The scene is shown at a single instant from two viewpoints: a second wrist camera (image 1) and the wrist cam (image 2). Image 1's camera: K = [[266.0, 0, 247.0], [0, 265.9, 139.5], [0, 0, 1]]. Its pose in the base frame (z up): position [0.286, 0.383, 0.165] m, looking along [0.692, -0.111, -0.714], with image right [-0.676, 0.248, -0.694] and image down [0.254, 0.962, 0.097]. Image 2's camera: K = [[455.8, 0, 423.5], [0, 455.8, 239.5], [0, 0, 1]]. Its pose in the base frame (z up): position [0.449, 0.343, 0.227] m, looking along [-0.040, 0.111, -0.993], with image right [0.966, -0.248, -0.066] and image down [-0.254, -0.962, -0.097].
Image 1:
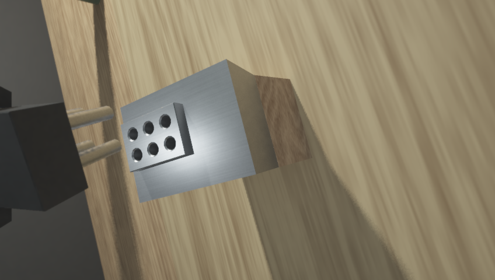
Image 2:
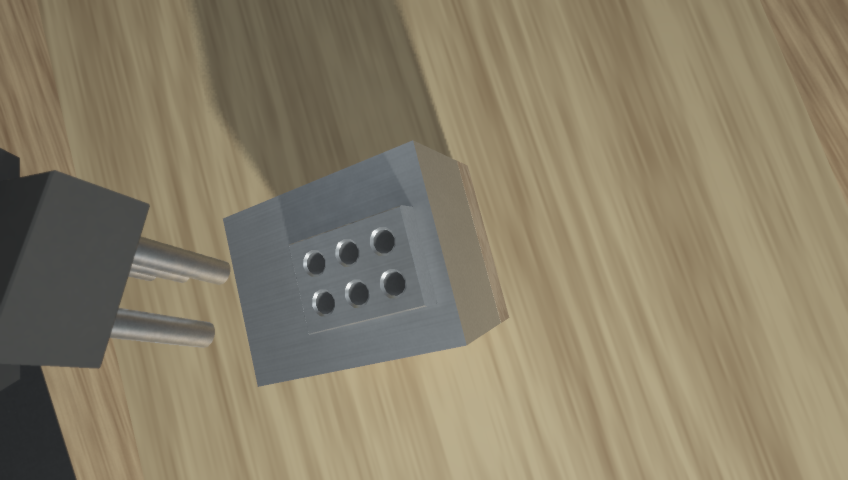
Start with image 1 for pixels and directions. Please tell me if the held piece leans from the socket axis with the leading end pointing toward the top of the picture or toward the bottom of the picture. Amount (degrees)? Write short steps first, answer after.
Leading end at (86, 130)
20 mm back along its center line: (29, 147)
If it were straight, that would be at (21, 128)
The difference has a component of 19.2 px toward the bottom of the picture
At about 3.35 px/mm, that's 19.2 / 3.35 = 5.7 mm
Its rear end leans asin(5.7 / 20) = 17° that way, so its leading end points toward the top of the picture
=> 17 deg up
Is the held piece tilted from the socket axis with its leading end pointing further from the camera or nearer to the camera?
further
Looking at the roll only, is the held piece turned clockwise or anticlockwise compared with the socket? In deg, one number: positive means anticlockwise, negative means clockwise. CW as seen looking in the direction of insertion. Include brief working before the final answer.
Across its leading end, its midline runs from (80, 109) to (91, 150)
Matched to the socket, that would run from (76, 110) to (95, 149)
So it's rolled about 16° clockwise
=> -16
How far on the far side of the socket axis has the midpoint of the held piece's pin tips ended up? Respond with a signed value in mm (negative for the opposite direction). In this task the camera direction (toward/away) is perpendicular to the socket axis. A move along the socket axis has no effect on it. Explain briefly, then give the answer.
Image 1: leading end at (86, 130), socket at (150, 138)
Image 2: leading end at (177, 300), socket at (352, 273)
Let g be the gap along the axis, d the offset away from image 1's camera, and s the offset downward in image 1
s ≈ -3.2 mm
In image 1 it looks 22.2 mm out along the axis: 0.7 g + 0.72 d + 0.01 s = 22.2
In image 2 it looks 35.8 mm out along the axis: 0.55 g - 0.83 d - 0.13 s = 35.8
Solving: g = 45.0 mm, d = -12.8 mm
=> -12.8
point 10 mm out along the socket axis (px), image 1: (136, 138)
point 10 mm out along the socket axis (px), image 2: (331, 275)
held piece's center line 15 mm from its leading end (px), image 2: (99, 285)
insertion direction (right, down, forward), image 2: [0.41, 0.00, 0.91]
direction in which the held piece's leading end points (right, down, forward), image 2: [0.49, 0.29, 0.82]
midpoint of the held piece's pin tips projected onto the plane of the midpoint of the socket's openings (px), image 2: (315, 281)
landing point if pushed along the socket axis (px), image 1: (169, 133)
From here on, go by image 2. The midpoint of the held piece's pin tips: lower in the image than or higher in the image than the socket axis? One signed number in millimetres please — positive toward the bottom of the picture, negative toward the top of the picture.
1.1
